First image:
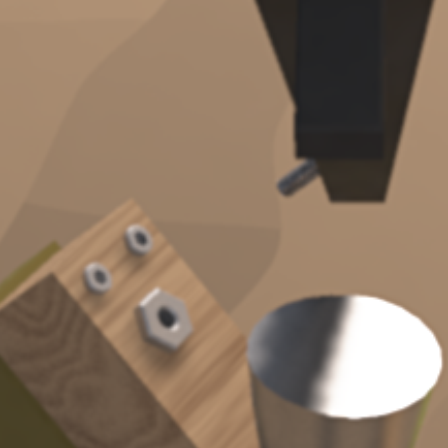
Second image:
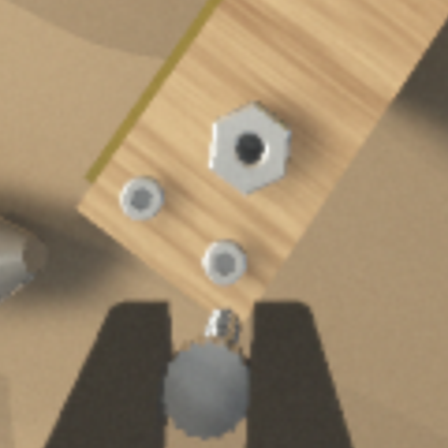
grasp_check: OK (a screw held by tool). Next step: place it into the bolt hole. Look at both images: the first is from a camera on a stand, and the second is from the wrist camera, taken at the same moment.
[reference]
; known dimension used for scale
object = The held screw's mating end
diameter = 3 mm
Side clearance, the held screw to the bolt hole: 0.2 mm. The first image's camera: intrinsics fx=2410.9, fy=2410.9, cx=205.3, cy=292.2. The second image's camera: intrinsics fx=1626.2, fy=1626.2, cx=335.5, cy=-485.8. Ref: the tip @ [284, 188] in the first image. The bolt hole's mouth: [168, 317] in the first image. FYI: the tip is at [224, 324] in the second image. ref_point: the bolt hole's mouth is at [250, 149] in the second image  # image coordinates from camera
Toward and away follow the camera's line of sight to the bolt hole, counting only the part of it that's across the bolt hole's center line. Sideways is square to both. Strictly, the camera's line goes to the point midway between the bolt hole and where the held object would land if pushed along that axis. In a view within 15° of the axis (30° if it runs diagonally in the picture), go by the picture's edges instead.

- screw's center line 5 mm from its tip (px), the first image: [306, 172]
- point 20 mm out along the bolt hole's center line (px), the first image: [246, 266]
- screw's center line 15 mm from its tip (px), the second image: [210, 378]
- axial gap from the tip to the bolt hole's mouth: 40.1 mm
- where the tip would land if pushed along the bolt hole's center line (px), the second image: [248, 228]
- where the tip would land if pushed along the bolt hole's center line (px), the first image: [122, 298]
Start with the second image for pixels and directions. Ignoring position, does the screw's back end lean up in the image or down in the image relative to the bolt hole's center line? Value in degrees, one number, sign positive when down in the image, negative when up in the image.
+1
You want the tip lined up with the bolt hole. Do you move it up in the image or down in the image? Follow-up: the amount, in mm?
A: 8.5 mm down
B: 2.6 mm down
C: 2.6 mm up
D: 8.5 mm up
D
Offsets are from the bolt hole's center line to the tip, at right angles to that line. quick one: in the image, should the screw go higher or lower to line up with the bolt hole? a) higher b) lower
a
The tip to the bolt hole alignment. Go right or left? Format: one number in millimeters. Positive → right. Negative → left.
+0.1
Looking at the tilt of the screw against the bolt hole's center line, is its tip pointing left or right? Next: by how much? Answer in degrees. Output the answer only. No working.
right, 1°
